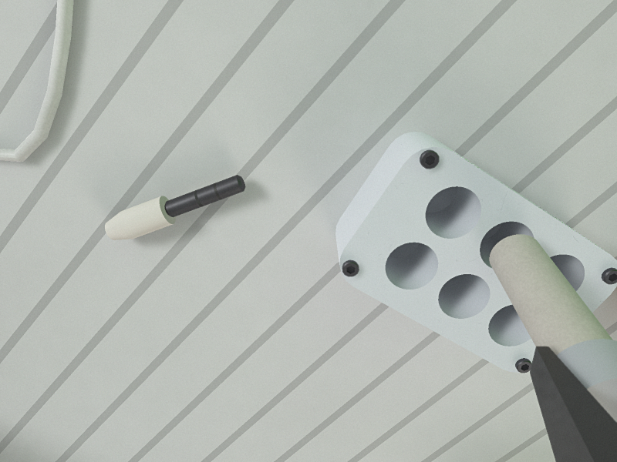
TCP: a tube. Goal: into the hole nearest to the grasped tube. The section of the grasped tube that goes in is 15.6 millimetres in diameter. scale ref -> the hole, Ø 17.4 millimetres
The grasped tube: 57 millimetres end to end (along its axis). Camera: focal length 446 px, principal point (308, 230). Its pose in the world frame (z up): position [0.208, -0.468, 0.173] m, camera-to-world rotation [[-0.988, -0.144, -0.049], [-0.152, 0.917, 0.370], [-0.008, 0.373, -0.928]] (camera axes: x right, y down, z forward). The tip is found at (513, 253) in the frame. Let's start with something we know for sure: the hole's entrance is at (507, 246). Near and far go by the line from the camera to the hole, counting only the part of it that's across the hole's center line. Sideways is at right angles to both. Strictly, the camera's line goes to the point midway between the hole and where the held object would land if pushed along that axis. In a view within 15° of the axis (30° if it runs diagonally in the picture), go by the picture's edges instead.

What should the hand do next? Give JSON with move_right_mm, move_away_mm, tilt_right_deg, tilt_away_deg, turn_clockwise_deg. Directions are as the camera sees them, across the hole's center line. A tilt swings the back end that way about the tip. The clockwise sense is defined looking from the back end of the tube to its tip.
{"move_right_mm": 0.0, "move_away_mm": -1.5, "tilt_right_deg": 8, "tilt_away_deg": -6, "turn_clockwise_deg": 0}

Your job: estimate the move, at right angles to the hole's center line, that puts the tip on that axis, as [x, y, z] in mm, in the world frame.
[1.2, -0.9, 0.0]

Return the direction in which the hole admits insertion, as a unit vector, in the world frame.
[0.00, 0.00, -1.00]

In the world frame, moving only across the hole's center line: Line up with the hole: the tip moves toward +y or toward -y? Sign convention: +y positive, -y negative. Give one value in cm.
-0.09

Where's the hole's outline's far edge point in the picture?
(523, 263)

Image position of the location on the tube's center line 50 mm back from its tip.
(596, 381)

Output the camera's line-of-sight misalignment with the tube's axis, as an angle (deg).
41°

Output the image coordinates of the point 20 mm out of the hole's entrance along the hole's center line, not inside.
(535, 275)

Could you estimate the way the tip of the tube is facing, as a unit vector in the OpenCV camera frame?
[0.02, -0.52, 0.85]

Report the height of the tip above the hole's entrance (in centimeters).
0.30 cm

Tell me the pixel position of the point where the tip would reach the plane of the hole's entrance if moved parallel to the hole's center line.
(509, 249)

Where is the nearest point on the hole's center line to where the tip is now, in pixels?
(510, 250)

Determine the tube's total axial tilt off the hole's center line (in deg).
10°
